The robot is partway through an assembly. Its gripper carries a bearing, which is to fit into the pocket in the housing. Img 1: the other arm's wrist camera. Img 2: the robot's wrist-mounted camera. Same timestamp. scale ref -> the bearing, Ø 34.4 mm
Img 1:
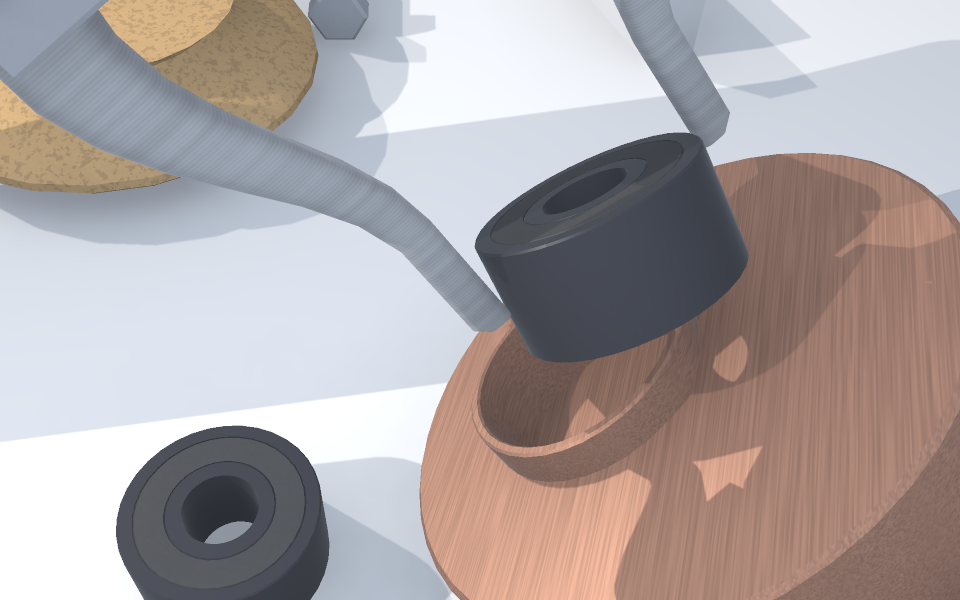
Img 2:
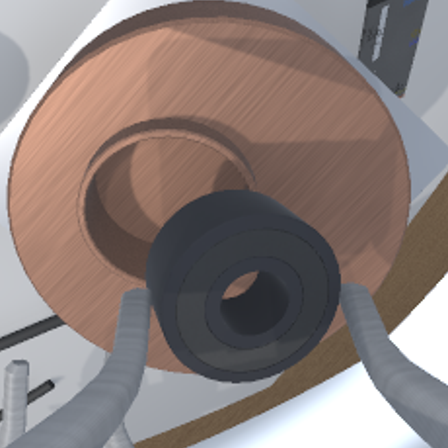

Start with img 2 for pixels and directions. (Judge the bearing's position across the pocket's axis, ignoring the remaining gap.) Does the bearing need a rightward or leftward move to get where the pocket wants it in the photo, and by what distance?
Leftward, 12.1 mm
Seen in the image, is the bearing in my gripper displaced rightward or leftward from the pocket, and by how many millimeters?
Rightward, 12.1 mm
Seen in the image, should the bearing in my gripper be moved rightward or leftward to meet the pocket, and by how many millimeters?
Leftward, 12.1 mm
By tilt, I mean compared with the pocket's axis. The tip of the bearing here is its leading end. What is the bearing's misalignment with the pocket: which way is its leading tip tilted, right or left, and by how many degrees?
Left, 13 degrees
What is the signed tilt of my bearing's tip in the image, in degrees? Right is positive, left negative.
-13°
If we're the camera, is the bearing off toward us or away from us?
away from us
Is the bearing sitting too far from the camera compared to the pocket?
Yes
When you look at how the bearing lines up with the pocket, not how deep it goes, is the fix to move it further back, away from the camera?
No
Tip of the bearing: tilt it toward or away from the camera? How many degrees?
Toward, 11°
